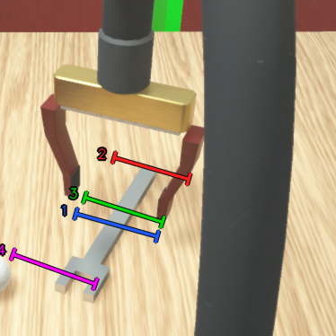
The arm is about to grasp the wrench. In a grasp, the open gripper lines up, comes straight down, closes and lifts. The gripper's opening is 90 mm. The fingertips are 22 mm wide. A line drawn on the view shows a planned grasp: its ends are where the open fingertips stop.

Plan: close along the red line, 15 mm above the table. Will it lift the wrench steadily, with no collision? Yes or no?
No
